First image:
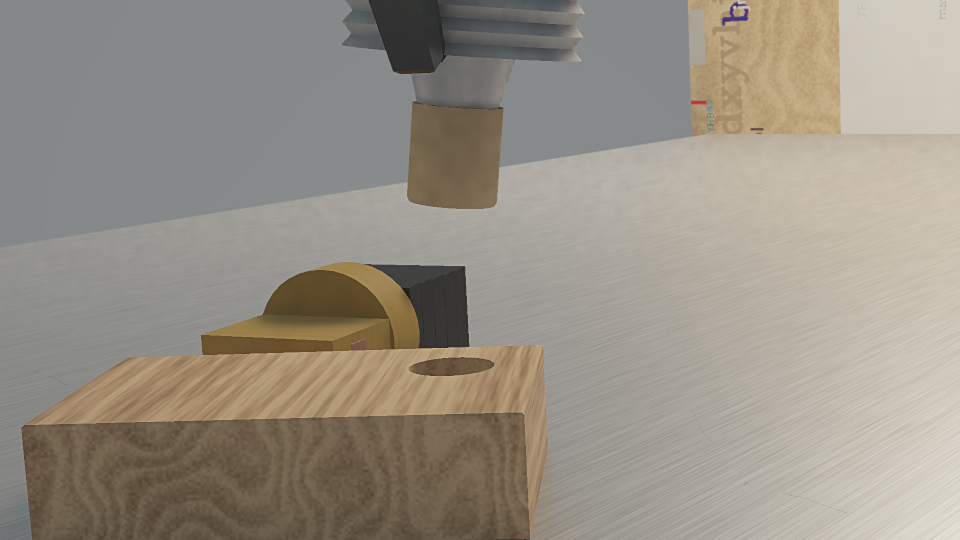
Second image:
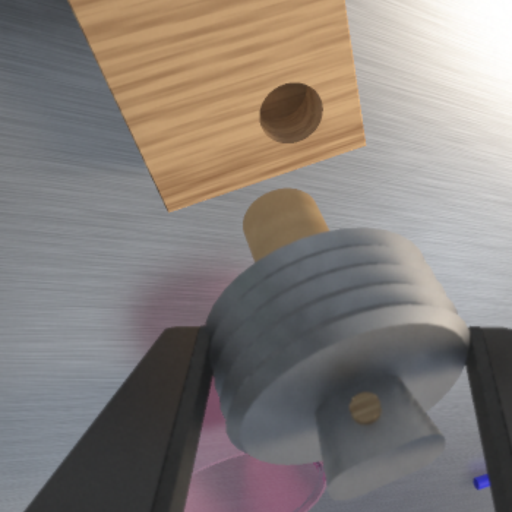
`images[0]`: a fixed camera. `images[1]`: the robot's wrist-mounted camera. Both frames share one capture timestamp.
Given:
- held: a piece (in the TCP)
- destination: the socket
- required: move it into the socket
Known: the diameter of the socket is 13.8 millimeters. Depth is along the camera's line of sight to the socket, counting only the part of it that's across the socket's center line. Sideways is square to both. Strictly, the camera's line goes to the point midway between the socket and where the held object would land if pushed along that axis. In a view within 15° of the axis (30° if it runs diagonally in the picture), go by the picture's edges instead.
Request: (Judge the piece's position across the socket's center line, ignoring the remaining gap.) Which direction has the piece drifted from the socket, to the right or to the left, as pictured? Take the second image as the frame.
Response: It has drifted to the left.
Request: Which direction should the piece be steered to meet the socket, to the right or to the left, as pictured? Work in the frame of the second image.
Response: It should be steered to the right.
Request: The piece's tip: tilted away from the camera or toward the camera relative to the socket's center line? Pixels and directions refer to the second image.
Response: Toward
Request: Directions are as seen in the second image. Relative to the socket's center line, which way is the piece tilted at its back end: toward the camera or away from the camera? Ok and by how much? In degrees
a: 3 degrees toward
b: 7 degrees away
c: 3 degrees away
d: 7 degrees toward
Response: b
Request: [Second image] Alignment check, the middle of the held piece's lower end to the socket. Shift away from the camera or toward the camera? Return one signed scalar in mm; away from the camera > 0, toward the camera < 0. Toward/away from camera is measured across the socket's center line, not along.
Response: -1
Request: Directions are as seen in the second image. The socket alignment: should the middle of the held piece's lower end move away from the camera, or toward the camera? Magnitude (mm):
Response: Toward, 1 mm
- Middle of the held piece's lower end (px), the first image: [451, 202]
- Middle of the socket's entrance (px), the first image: [451, 366]
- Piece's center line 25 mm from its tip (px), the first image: [462, 34]
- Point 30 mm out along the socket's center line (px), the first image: [441, 179]
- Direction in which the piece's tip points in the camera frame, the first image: [-0.07, 0.98, 0.17]
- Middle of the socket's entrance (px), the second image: [291, 114]
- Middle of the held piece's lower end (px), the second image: [279, 216]
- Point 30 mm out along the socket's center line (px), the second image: [340, 191]
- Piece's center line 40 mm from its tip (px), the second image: [365, 416]
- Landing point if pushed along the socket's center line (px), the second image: [244, 141]
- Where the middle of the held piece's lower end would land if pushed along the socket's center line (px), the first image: [461, 381]
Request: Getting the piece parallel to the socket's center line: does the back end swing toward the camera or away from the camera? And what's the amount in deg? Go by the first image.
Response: Away, 1 degree
